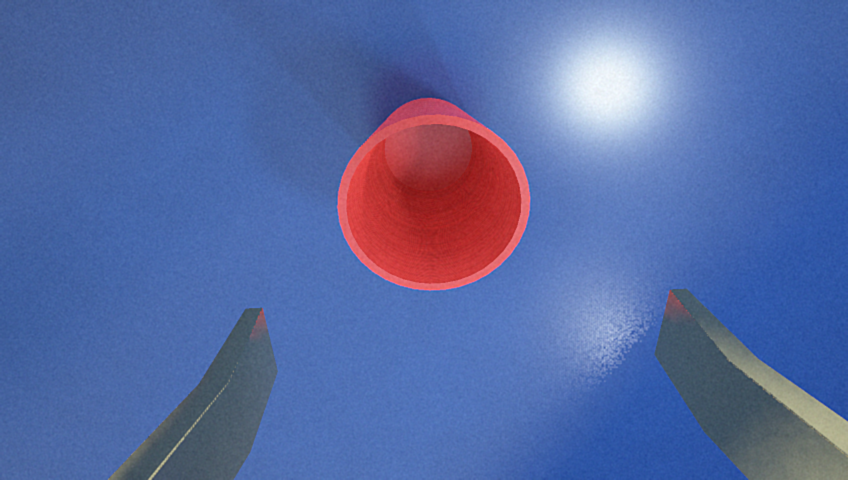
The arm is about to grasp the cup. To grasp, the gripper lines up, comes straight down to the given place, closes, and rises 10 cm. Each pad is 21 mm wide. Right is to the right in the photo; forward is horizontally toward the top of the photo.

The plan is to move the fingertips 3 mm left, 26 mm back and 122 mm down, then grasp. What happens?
It's held firmly, and lifts cleanly.

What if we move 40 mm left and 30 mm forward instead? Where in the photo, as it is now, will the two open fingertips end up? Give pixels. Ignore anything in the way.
(77, 241) and (520, 221)

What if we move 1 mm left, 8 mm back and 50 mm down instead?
(307, 266) and (591, 253)

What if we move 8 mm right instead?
(301, 339) and (691, 322)

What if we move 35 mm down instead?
(297, 270) and (613, 256)
